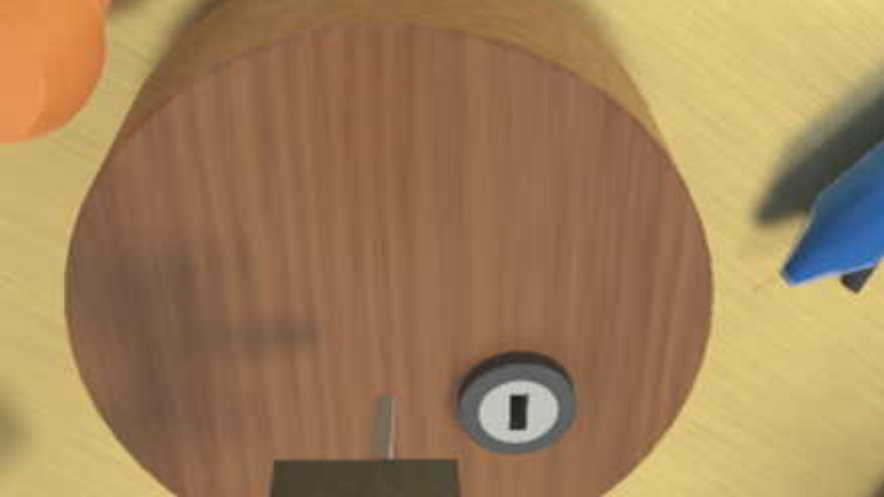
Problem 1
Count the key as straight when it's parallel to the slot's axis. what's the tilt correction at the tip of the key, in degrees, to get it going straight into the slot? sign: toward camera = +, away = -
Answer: +4°

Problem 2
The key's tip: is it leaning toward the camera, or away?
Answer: away

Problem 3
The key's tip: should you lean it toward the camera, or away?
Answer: toward

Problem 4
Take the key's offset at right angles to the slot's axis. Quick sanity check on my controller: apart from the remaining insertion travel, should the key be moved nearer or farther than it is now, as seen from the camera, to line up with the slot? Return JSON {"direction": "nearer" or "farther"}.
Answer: {"direction": "farther"}

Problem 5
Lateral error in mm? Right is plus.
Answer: -20.7 mm
